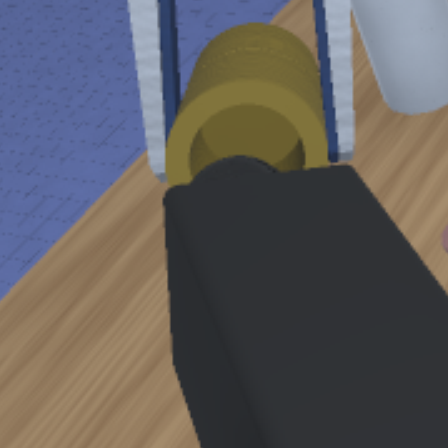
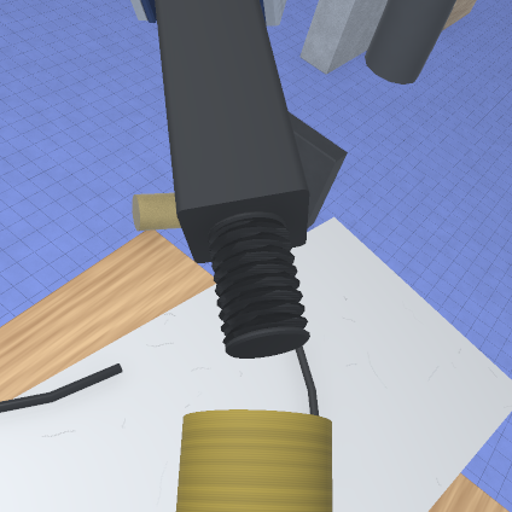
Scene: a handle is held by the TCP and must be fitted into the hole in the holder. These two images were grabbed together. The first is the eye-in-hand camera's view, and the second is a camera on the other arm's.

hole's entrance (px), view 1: (247, 159)
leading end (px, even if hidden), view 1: (235, 207)
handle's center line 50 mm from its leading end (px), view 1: (313, 360)
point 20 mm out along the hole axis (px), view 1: (242, 202)
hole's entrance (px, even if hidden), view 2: (257, 420)
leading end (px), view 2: (268, 346)
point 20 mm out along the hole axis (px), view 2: (261, 306)
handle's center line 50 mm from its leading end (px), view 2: (226, 116)
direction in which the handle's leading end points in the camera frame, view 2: [0.17, 0.93, -0.34]
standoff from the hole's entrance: 1.34 cm
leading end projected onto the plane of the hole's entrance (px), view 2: (265, 422)
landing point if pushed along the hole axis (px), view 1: (239, 178)
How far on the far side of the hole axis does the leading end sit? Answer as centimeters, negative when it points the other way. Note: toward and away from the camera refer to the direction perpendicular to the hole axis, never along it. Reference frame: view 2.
0.28
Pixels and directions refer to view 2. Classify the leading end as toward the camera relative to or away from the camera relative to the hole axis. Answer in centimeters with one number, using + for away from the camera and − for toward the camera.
0.28
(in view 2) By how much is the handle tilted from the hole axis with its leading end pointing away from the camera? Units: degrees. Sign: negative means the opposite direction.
-1
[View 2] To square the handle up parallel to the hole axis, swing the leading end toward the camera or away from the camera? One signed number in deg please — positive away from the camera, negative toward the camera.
1
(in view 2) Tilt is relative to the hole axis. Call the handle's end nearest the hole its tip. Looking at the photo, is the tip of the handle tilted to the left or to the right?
To the right.
